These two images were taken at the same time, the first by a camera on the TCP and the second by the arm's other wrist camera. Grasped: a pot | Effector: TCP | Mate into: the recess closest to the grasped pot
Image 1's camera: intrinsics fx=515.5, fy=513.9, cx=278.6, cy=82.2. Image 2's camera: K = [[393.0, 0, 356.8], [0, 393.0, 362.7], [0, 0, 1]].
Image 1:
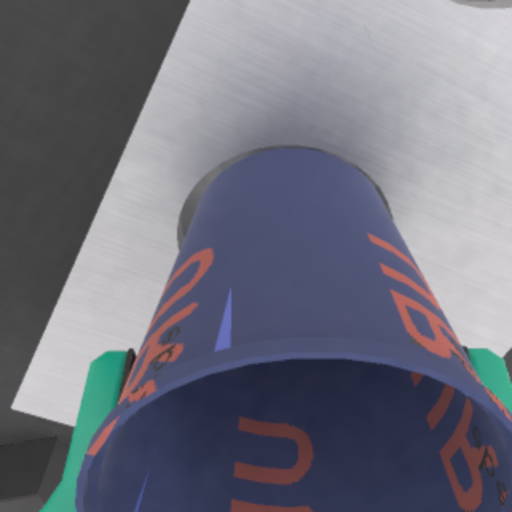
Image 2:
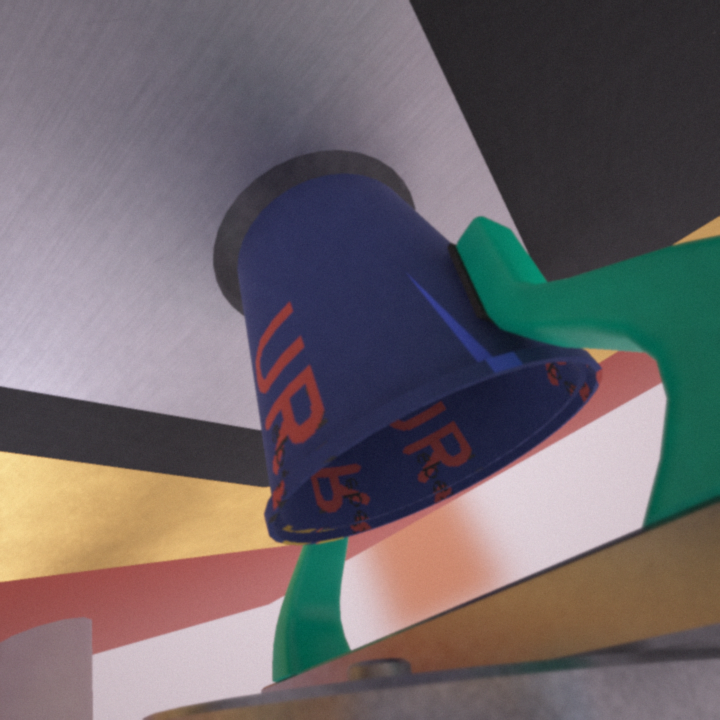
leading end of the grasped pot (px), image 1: (290, 231)
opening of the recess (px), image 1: (285, 239)
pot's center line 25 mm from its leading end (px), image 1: (295, 315)
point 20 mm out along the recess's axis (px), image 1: (288, 304)
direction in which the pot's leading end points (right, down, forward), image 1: [-0.02, -0.39, 0.92]
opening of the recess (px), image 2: (322, 257)
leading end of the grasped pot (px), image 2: (329, 262)
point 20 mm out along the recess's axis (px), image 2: (351, 313)
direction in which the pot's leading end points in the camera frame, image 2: [-0.37, -0.77, 0.52]
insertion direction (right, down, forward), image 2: [-0.37, -0.77, 0.52]
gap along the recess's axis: 0 mm
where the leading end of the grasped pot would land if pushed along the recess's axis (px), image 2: (329, 261)
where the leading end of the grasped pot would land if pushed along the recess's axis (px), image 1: (290, 231)
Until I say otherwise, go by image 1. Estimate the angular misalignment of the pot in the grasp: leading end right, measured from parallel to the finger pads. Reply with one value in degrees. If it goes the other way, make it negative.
0
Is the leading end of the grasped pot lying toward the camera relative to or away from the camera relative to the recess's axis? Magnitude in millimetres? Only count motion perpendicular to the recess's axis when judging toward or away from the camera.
toward, 2 mm
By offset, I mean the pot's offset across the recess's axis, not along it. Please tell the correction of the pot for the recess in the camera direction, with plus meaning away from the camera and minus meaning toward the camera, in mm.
+2 mm
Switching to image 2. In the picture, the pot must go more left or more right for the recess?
More left
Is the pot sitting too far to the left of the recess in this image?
No
